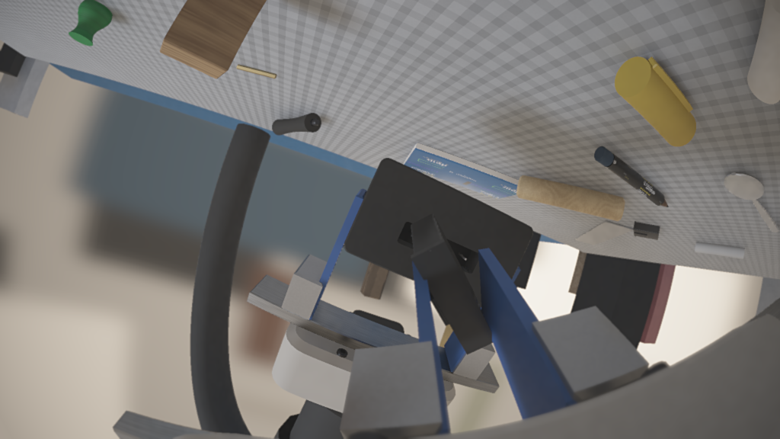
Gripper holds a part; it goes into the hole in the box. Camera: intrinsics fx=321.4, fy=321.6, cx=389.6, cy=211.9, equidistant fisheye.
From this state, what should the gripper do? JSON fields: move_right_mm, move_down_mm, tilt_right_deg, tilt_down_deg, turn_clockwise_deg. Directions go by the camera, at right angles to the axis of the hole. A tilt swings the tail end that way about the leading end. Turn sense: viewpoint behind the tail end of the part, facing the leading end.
{"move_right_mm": 1.9, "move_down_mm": -0.5, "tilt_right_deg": 4, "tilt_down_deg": -9, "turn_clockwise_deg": -36}
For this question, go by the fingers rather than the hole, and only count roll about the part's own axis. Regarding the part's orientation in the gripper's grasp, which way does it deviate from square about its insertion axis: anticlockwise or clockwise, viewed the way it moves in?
Anticlockwise
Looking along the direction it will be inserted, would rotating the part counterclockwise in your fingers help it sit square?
No
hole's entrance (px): (440,248)
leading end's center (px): (443,259)
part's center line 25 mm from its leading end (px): (454,295)
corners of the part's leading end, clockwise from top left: (409,224), (432,212), (473,290), (452,301)
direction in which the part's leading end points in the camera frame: [0.03, -0.25, 0.97]
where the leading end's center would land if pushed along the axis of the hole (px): (435,249)
